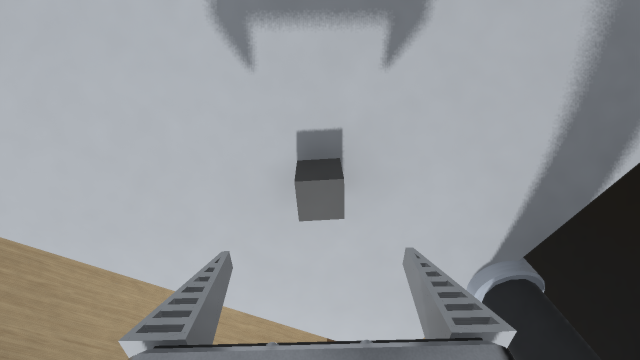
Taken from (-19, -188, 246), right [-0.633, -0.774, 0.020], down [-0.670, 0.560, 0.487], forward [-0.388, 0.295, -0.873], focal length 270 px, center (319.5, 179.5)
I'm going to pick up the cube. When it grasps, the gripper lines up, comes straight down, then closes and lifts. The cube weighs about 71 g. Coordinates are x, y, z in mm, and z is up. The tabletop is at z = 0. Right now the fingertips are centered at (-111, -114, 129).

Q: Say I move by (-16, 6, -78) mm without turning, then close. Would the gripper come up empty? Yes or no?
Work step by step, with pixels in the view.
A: Open fingertips: (264, 206) and (381, 204)
Their height above the table: 51 mm
Way in: clear.
Between the pads: nothing. They close 8 mm short of it.
Answer: Yes

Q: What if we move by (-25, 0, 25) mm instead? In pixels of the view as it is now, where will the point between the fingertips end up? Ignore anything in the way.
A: (348, 317)

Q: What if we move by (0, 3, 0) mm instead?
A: (314, 260)

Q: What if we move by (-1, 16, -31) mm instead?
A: (300, 236)

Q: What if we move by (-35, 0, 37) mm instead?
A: (361, 347)
